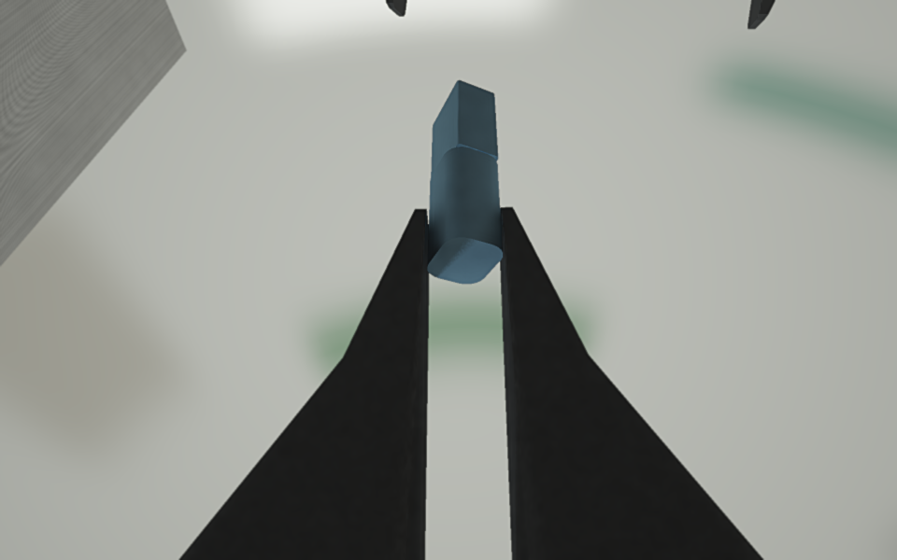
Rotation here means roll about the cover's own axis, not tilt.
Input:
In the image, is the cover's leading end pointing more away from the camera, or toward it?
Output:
Away
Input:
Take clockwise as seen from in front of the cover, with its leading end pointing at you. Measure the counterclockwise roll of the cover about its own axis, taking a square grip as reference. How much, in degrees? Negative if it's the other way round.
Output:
+26
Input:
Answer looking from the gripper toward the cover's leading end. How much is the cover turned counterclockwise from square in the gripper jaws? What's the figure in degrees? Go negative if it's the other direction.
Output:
-26
